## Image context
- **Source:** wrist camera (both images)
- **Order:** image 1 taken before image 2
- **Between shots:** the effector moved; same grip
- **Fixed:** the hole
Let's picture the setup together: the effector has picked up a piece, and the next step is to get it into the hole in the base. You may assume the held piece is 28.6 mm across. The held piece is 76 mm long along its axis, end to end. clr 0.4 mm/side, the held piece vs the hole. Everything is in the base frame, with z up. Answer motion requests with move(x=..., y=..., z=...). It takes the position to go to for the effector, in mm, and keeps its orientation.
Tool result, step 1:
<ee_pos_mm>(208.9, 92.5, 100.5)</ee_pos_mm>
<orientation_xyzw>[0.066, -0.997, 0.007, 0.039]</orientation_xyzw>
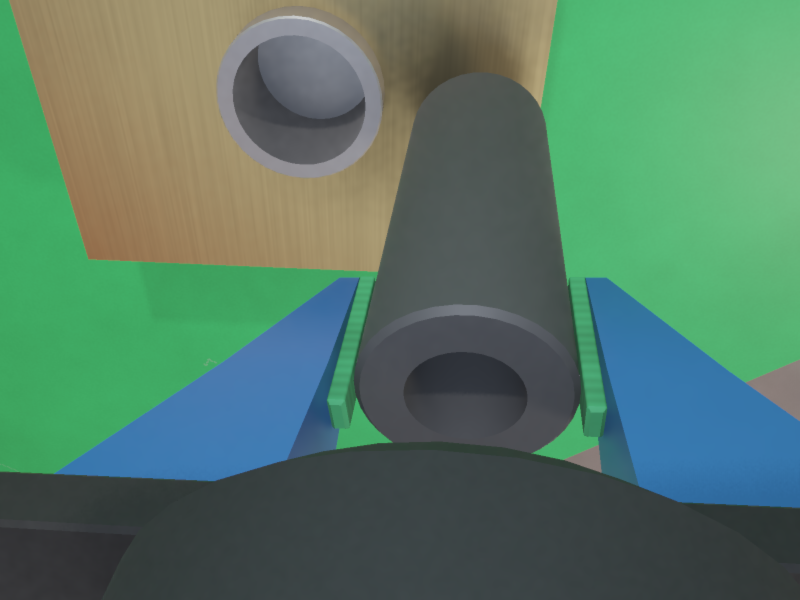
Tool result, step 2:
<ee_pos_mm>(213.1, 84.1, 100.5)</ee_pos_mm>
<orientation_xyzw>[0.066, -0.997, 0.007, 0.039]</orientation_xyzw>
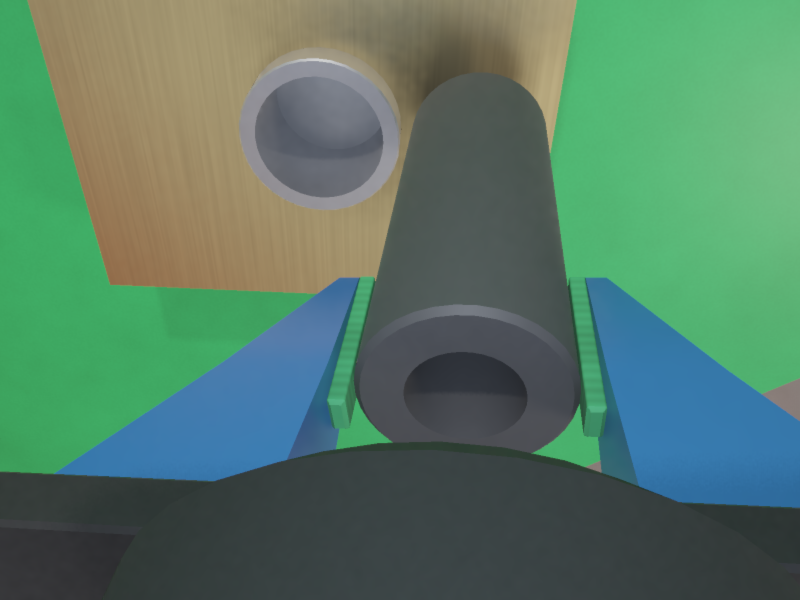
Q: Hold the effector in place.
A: move(x=213.1, y=84.1, z=100.5)

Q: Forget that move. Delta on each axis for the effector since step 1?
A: (4.2, -8.4, 0.0)
